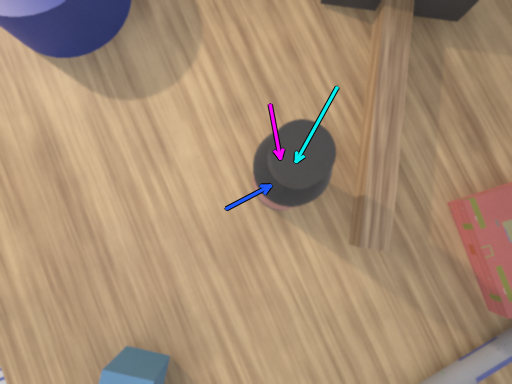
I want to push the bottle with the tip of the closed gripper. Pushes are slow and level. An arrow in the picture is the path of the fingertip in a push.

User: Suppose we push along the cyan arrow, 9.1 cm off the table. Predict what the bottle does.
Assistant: It starts to tip over.
